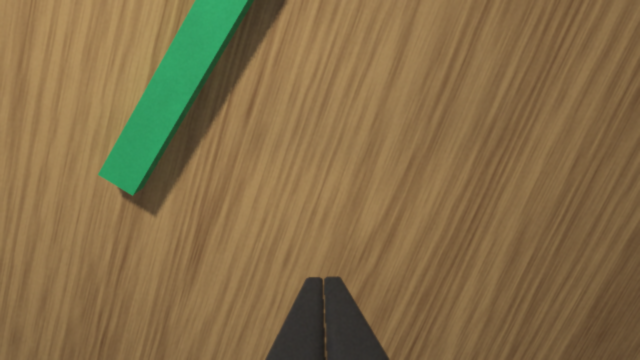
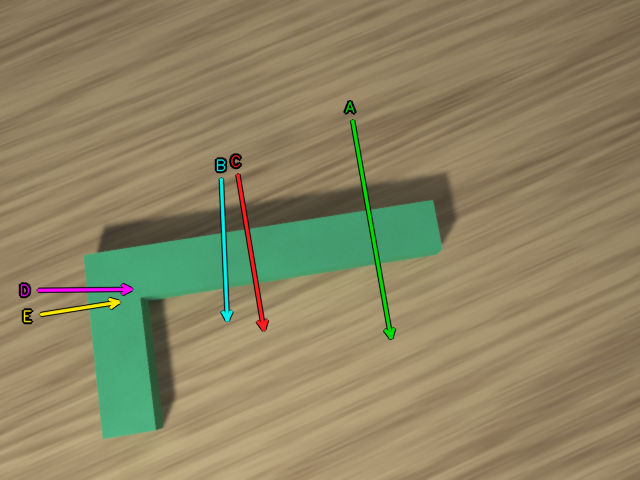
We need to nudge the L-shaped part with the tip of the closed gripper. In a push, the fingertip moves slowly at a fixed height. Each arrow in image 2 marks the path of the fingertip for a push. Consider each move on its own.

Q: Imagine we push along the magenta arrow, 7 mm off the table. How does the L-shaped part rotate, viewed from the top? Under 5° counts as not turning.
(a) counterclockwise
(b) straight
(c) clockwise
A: b

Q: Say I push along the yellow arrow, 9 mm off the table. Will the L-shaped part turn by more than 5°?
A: No.

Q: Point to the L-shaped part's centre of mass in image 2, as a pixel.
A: (228, 284)
